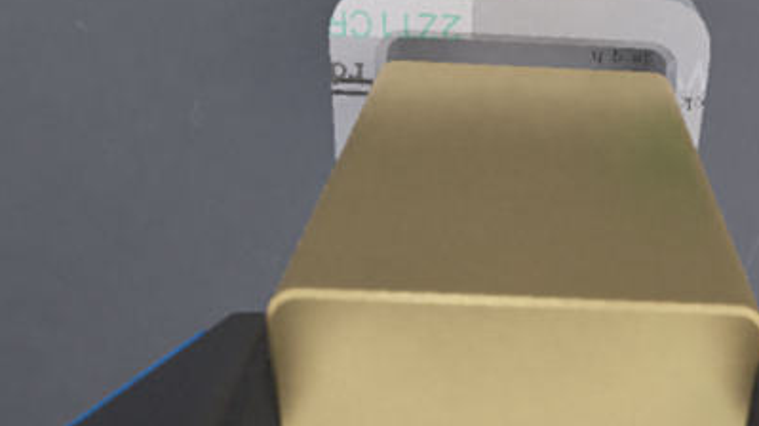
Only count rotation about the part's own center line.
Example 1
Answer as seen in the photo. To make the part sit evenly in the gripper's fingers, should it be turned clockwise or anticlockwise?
Anticlockwise
